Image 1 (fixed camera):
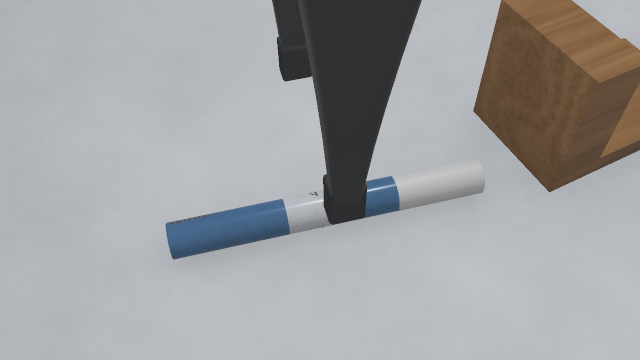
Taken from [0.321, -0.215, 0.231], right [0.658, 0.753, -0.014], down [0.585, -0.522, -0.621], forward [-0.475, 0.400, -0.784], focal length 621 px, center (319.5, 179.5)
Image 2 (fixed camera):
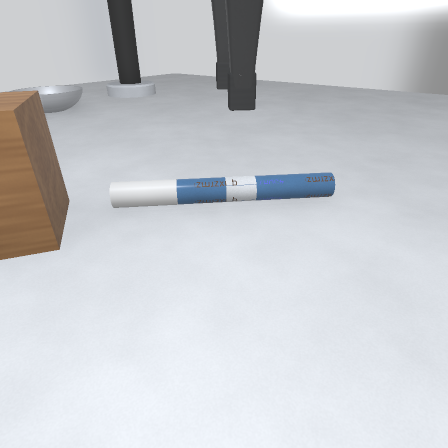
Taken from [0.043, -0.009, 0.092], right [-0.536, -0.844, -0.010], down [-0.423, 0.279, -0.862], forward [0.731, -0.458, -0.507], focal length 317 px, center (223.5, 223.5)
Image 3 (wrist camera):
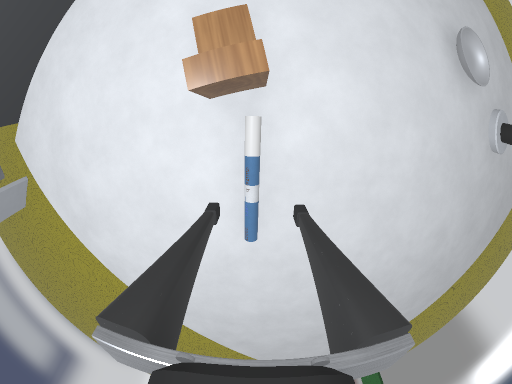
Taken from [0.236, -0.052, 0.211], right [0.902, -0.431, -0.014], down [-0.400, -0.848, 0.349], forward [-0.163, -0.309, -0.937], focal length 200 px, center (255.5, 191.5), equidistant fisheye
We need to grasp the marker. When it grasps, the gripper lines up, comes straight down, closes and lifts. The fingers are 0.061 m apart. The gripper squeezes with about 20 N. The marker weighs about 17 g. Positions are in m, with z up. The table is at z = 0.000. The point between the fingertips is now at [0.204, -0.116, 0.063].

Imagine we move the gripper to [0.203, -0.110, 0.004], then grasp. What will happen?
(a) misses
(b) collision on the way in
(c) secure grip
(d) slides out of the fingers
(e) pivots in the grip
c
